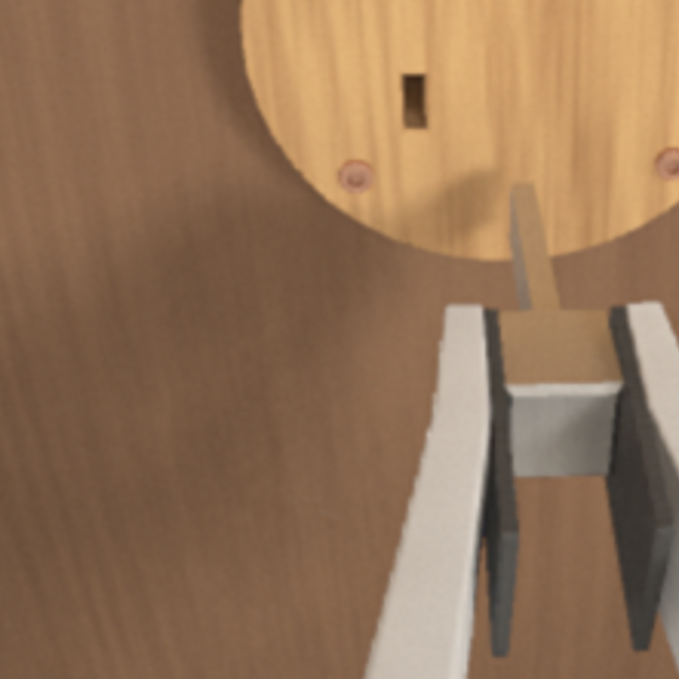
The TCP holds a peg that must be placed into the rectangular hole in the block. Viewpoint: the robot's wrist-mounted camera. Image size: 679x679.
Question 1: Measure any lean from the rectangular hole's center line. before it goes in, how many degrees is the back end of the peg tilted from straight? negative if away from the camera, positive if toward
+5°
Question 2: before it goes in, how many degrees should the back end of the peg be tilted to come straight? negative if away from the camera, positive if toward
-5°
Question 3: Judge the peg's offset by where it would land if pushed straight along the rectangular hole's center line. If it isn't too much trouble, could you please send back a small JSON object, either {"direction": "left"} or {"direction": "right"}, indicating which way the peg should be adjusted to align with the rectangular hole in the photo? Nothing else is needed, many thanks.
{"direction": "left"}
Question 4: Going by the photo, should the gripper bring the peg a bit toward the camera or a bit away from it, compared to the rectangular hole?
A bit toward the camera, 15.7 mm.
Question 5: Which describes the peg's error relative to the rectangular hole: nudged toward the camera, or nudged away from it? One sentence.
It's nudged away from the camera.
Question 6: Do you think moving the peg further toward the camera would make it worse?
No
